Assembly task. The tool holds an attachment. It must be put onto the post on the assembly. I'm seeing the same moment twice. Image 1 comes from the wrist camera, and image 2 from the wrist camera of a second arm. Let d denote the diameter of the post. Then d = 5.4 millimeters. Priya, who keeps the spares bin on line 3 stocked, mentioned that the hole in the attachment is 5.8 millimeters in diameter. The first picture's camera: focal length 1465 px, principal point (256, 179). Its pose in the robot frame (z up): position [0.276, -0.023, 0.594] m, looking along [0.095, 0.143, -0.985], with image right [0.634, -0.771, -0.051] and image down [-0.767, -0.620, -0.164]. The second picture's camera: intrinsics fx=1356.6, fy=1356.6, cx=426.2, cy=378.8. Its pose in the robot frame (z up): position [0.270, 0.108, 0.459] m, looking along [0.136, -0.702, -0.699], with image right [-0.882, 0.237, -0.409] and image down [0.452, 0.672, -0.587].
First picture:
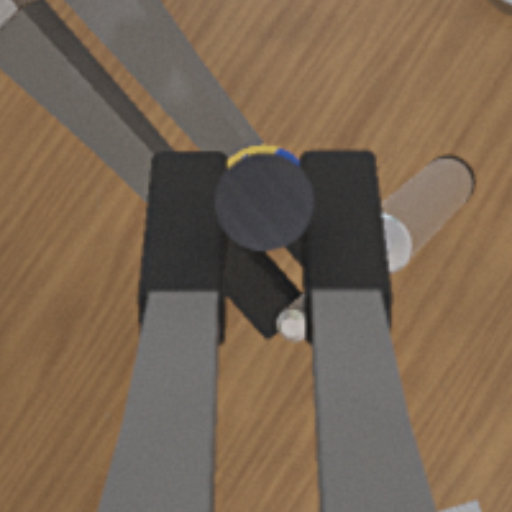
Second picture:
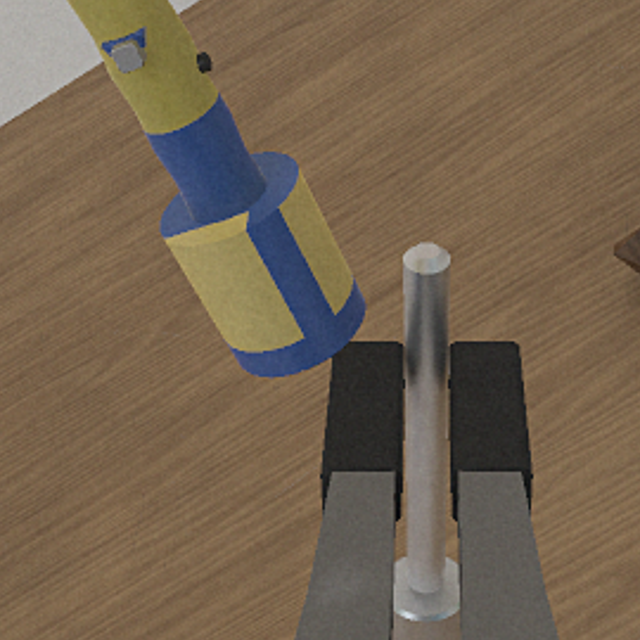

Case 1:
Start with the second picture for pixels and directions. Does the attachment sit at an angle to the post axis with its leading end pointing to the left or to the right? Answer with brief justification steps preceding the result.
Leading end at (301, 330)
30 mm back along its center line: (160, 73)
If it were straight, that would be at (279, 64)
The difference has a component of 123.2 px to the left
At about 11.81 px/mm, that's 123.2 / 11.81 = 10.4 mm
Its back end leans asin(10.4 / 30) = 20° that way, so its leading end points to the right
=> right

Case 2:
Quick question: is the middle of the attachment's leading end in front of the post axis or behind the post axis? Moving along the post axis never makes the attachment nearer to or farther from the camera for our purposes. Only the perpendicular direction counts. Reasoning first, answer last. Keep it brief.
The second picture: leading end at (301, 330), post at (426, 250)
The first picture: leading end at (264, 193), post at (290, 327)
Let g be the gap along the axis, d the offset away from the second picture's camera, and s the offset to the right in the second picture
s ≈ -13.5 mm
In the second picture it looks -7.9 mm out along the axis: 0.78 g + 0.62 d + 0.03 s = -7.9
In the first picture it looks -17.8 mm across the axis (down is positive): 1.0 d - 0.03 s = -17.8
Solving: g = 4.9 mm, d = -18.2 mm
=> in front

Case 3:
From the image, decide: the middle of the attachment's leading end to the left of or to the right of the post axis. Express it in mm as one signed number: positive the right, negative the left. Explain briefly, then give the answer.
Leading end at (301, 330), post at (426, 250)
Gap along the axis ≈ 4.8 mm
Pushed straight on, it lands at (304, 365)
Its miss has a component of 126.1 px to the left
Scale that way ≈ 9.36 px/mm
Offset = 126.1 / 9.36 = 13.5 mm
=> -13.5

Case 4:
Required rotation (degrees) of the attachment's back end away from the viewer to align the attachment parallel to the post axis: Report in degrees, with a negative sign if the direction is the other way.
-5

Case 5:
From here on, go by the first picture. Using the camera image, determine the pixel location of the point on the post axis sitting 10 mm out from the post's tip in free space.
(271, 345)

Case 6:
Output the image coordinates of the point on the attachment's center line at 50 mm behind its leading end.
(264, 197)

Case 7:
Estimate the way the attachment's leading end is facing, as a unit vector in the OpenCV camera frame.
[0.01, 0.00, 1.00]

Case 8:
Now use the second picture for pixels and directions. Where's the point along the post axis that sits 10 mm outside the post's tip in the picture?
(427, 176)

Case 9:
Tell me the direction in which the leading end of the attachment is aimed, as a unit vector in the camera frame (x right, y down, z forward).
[0.35, 0.72, 0.61]

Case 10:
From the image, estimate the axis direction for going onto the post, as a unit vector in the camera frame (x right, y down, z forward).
[0.00, 0.72, 0.69]

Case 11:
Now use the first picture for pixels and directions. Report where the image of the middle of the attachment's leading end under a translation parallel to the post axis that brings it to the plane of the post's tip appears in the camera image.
(273, 187)

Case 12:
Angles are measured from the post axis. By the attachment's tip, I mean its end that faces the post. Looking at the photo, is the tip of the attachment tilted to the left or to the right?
To the left.
